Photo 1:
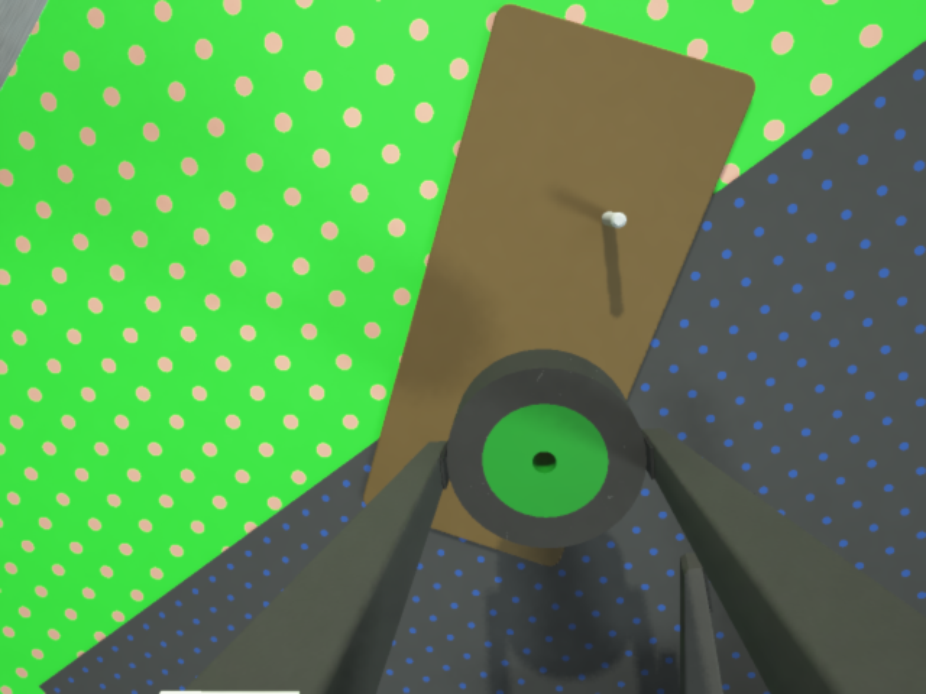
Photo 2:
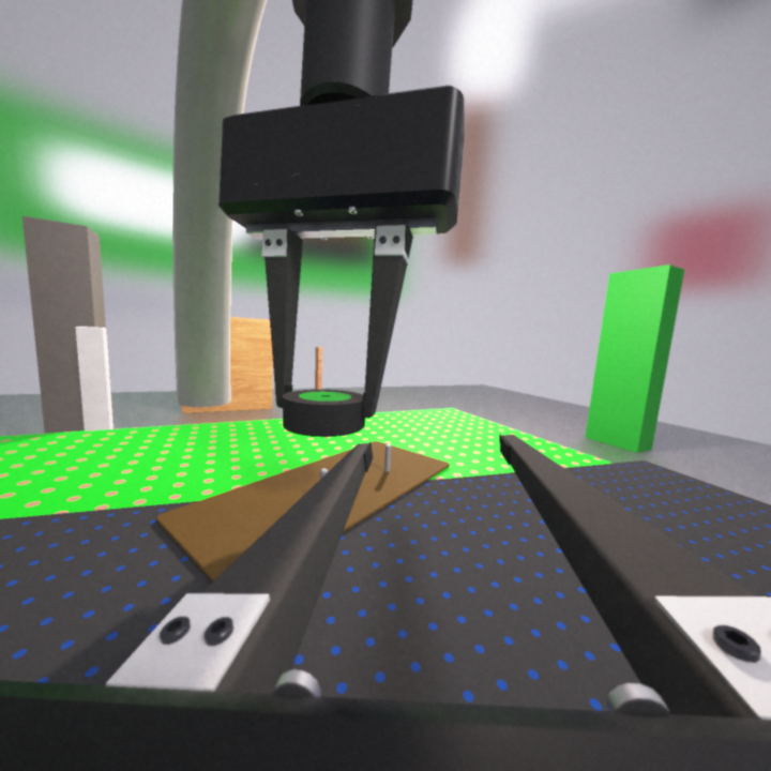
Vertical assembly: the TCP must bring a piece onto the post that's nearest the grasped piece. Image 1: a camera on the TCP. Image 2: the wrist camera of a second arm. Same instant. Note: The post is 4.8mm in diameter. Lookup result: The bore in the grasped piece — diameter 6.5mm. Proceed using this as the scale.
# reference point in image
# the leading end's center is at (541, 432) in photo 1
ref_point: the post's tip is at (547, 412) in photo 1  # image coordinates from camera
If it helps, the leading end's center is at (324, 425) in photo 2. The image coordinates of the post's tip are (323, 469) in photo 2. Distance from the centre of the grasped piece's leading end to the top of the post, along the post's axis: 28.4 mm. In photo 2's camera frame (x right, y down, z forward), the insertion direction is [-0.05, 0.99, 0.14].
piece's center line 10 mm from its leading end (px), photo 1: (543, 446)
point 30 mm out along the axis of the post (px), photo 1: (552, 449)
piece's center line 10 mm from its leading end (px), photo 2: (325, 410)
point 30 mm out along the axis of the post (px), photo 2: (325, 425)
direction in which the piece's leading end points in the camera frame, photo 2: [-0.05, 0.99, 0.14]
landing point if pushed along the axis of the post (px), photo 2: (323, 466)
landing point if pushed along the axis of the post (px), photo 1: (539, 399)

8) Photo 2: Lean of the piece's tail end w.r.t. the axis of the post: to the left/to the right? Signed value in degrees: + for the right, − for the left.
0

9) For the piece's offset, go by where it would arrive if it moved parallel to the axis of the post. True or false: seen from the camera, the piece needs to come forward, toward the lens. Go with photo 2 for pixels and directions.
True

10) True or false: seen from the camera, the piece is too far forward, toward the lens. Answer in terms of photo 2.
False

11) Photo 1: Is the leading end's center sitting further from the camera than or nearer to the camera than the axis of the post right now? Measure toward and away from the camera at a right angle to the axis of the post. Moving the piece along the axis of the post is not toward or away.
nearer
